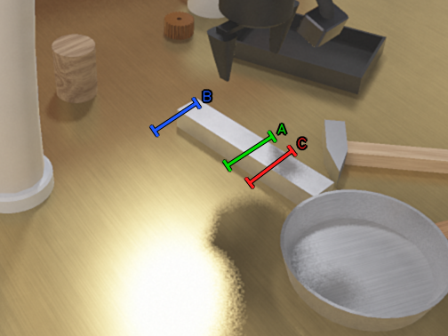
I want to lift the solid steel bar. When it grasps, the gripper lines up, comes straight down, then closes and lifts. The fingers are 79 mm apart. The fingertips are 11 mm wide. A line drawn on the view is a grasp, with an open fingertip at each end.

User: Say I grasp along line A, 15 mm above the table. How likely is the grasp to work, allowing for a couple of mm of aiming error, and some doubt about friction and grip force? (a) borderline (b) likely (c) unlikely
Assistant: b
